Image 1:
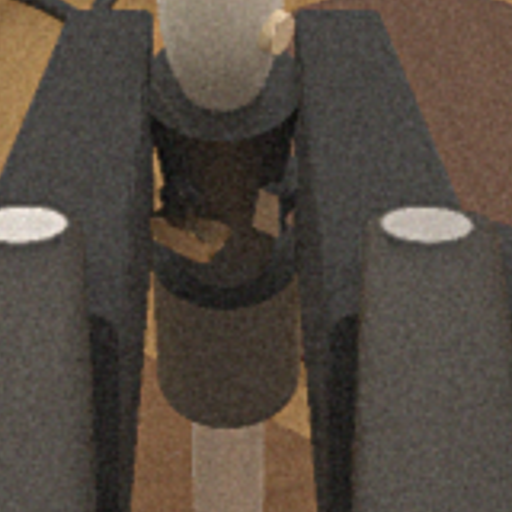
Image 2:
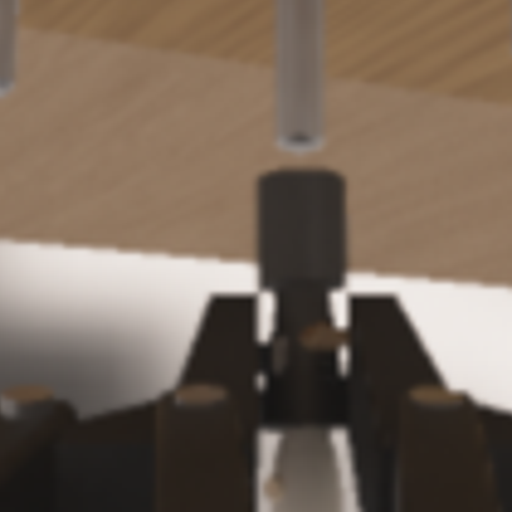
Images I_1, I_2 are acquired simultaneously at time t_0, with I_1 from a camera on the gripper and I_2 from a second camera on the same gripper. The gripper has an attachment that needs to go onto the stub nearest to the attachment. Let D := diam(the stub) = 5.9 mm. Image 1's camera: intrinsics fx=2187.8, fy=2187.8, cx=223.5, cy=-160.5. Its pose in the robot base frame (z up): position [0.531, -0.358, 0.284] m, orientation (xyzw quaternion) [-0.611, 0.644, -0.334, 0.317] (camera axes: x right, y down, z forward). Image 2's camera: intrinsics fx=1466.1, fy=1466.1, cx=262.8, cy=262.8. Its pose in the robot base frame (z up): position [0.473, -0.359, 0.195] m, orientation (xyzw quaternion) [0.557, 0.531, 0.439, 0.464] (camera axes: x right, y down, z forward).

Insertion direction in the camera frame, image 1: [0.00, 0.82, 0.58]
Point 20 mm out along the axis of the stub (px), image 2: [300, 307]
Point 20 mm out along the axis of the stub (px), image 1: [228, 197]
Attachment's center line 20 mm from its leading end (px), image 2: [303, 342]
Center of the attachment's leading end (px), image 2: [300, 178]
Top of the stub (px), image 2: [300, 148]
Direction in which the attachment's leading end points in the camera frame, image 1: [0.02, 0.81, 0.59]
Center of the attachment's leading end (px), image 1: [228, 374]
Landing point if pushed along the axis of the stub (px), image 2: [300, 139]
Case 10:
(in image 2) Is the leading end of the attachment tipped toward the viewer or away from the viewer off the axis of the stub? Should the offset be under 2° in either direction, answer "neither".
neither
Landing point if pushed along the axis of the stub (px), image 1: [228, 415]
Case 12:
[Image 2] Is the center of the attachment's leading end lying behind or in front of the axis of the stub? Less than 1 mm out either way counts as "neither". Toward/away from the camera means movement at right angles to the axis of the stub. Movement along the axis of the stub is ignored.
In front
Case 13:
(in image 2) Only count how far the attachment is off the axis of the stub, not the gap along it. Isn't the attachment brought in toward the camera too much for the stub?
Yes
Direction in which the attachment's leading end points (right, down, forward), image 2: [-0.01, -0.98, 0.20]
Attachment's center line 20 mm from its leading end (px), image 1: [224, 190]
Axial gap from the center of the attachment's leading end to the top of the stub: 4.9 mm
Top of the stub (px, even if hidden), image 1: [228, 377]
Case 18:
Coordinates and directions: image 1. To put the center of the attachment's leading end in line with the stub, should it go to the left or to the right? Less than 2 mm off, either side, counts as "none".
none
